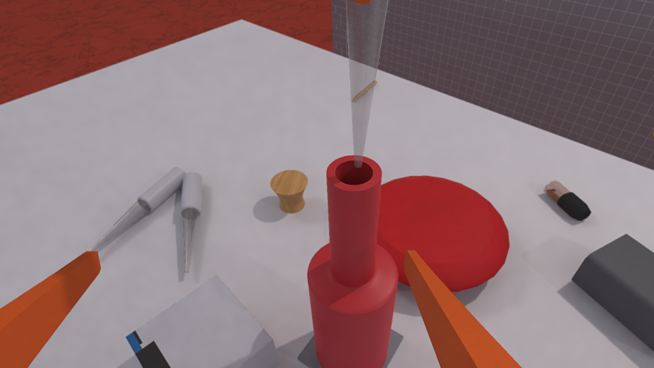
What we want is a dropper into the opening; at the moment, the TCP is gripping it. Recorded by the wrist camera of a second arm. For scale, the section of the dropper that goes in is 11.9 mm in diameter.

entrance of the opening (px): [354, 172]
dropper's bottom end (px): [357, 165]
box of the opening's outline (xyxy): [335, 160, 372, 185]
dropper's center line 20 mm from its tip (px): [360, 110]
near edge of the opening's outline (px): [353, 185]
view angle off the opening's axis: 49.5°
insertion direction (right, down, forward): [0.03, 0.74, 0.67]
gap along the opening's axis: 3 mm
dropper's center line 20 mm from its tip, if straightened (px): [359, 115]
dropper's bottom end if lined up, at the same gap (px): [354, 165]
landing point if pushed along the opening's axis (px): [357, 173]
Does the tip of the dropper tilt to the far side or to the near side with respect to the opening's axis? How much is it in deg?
8.6° to the near side
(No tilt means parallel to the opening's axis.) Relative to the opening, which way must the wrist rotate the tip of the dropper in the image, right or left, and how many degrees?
Right, 1.6 degrees
